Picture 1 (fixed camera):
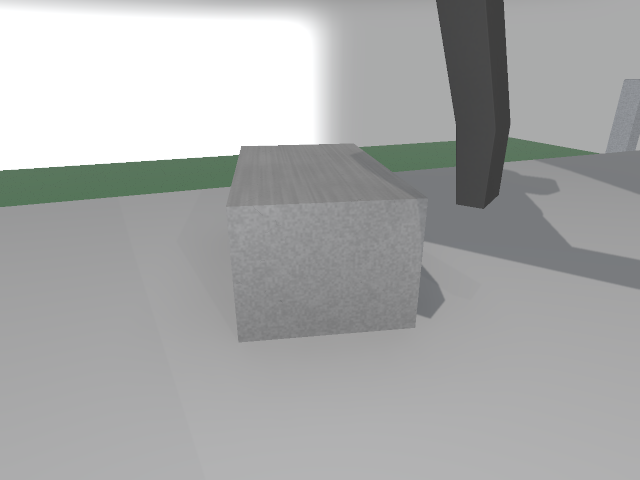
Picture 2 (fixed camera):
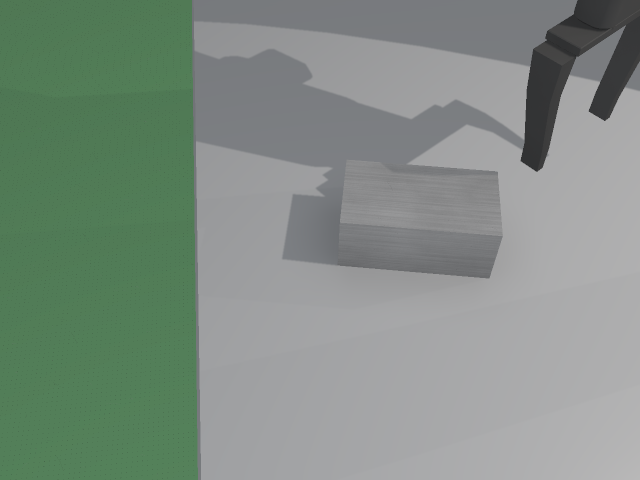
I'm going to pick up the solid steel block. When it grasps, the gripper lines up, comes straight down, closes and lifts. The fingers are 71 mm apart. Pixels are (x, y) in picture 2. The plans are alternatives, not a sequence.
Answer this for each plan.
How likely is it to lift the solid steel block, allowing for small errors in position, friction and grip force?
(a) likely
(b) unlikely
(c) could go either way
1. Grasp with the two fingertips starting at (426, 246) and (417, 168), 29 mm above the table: c
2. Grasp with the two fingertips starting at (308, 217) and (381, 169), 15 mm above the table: b
